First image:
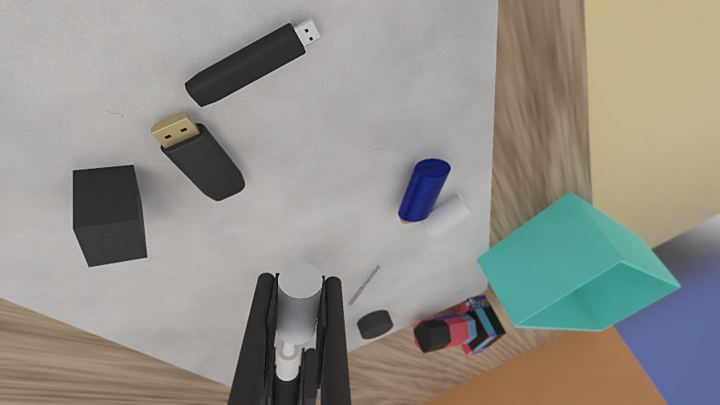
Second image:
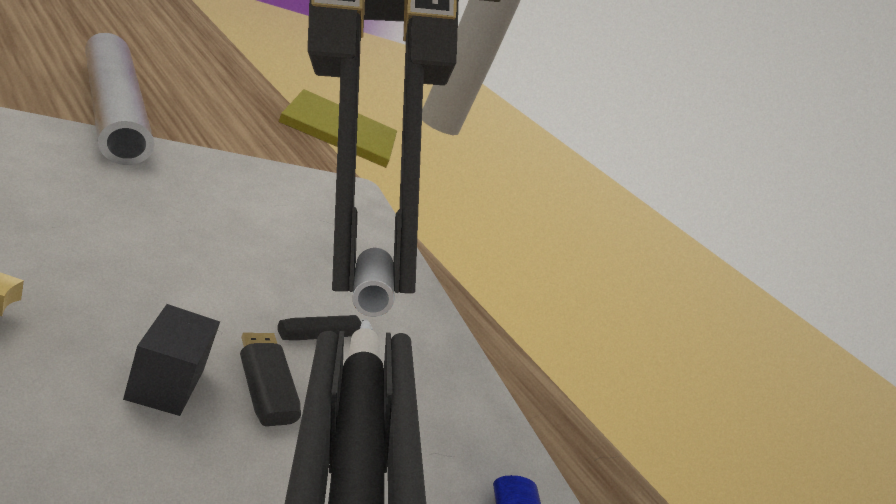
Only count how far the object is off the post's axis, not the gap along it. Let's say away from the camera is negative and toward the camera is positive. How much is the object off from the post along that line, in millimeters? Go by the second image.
+3.3 mm
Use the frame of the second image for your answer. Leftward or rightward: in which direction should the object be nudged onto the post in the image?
Leftward
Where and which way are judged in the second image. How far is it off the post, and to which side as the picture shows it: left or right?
2.3 mm to the right
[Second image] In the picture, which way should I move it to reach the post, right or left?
left
